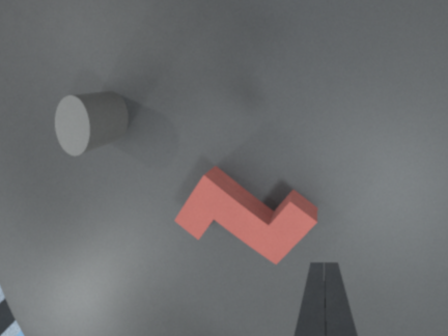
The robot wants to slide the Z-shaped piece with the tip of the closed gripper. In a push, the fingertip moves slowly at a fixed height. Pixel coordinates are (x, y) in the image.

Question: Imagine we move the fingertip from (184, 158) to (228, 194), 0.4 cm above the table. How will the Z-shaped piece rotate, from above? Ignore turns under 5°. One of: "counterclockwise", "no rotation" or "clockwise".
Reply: no rotation
